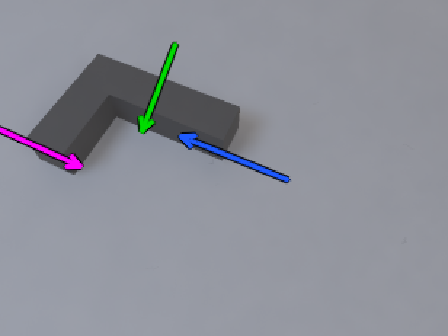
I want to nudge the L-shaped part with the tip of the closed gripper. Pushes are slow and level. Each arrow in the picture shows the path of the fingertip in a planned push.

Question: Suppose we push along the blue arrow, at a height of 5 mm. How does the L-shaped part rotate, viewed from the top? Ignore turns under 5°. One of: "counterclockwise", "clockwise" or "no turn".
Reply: no turn
